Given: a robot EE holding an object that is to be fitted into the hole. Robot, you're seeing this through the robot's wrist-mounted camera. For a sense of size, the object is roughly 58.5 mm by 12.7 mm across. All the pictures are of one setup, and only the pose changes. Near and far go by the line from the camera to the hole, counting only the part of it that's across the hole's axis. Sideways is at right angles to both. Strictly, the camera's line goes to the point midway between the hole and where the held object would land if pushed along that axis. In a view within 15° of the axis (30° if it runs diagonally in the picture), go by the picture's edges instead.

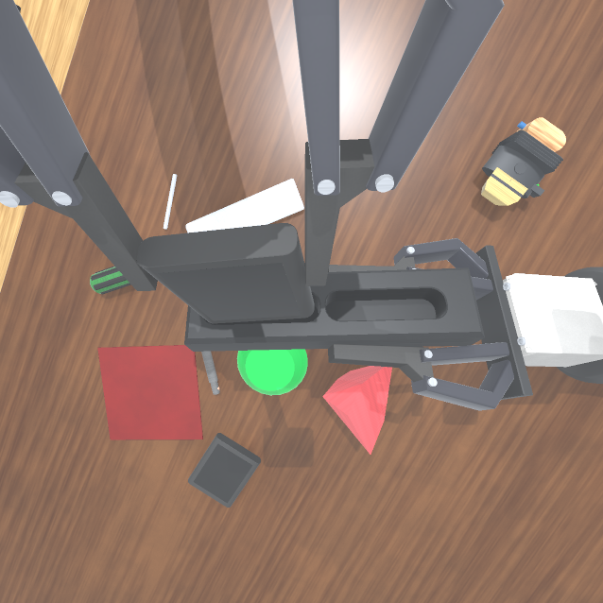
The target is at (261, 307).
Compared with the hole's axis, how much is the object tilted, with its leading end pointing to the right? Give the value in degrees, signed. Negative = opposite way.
+6

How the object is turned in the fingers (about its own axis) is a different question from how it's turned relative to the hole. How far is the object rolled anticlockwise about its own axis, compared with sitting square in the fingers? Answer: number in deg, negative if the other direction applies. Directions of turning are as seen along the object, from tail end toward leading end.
0

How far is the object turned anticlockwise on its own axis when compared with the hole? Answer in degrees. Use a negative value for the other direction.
0

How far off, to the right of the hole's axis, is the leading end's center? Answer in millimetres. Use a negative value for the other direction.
-1
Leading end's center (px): (258, 309)
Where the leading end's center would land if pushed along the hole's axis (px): (259, 311)
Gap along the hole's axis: 3 mm

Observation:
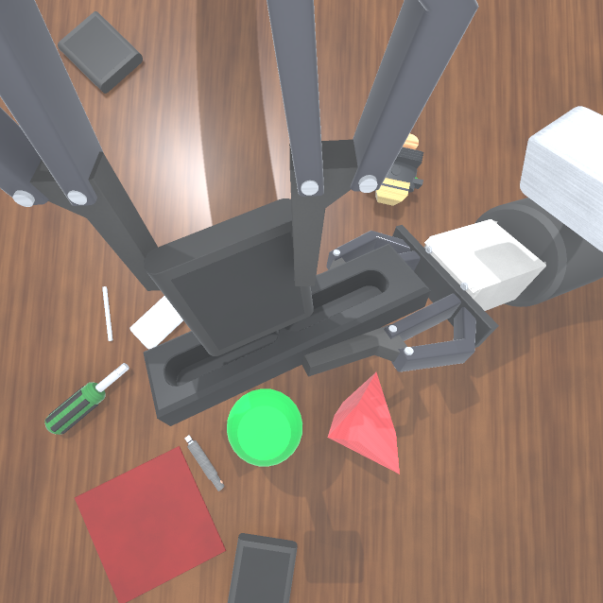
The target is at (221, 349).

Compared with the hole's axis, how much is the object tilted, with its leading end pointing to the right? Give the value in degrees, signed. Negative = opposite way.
0

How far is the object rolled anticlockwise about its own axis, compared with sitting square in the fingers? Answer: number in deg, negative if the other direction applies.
+22

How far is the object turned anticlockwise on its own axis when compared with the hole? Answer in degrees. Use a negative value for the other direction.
-1

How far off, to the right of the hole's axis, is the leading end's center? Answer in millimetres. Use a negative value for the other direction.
+23
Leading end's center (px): (260, 326)
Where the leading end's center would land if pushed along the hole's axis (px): (262, 333)
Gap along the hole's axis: 7 mm

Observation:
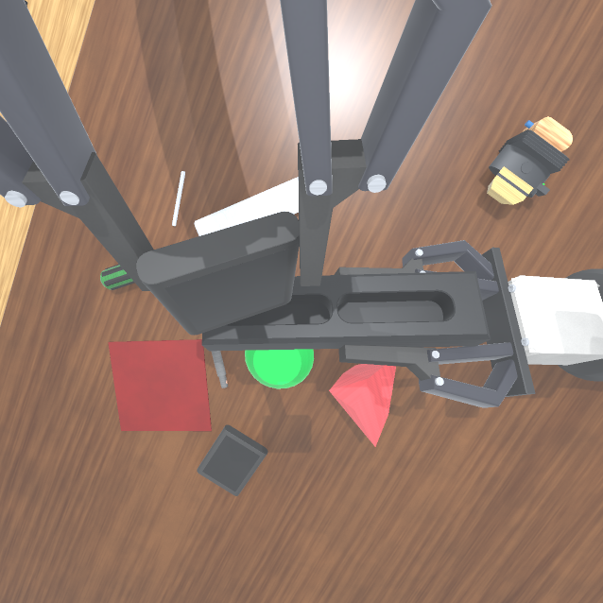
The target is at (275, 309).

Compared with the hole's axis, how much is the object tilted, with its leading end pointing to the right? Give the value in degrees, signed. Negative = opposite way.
-4

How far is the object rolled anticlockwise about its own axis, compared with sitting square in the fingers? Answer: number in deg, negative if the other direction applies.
+20

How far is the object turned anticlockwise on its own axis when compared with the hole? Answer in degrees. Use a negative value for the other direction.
+20

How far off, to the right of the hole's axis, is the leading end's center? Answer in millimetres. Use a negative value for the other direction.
-18
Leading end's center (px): (238, 308)
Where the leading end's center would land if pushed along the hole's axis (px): (242, 315)
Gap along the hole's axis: 11 mm
